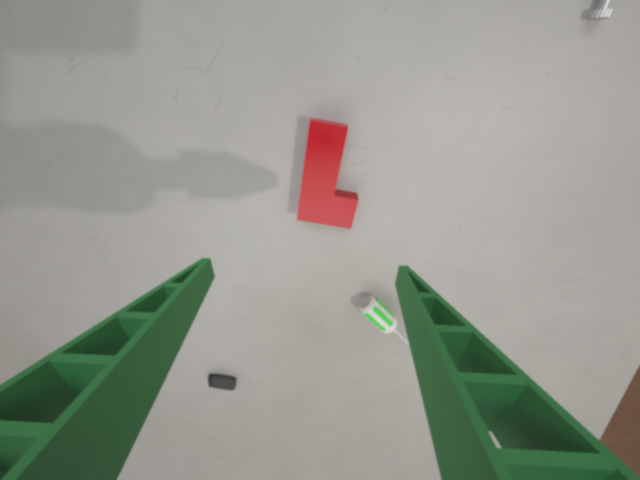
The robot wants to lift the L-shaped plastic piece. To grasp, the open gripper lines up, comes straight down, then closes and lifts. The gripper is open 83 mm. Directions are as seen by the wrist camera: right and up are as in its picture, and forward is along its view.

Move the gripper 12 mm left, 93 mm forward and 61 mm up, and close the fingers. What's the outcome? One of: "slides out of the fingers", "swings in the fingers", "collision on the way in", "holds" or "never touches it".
holds

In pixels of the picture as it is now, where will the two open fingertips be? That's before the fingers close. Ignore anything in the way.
(245, 179) and (347, 182)

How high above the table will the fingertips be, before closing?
8 mm

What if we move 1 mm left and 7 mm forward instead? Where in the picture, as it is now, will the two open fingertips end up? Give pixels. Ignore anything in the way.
(215, 266) and (389, 272)

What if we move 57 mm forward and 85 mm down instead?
(247, 385) and (371, 391)

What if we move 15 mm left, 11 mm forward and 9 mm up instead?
(192, 247) and (360, 253)

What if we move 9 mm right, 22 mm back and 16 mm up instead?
(213, 230) and (439, 238)

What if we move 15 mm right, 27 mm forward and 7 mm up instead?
(260, 249) and (410, 254)

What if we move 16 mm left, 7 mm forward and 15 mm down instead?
(184, 296) and (358, 303)

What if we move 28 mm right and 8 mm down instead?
(275, 286) and (460, 293)

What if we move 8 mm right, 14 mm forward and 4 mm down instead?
(240, 272) and (404, 279)
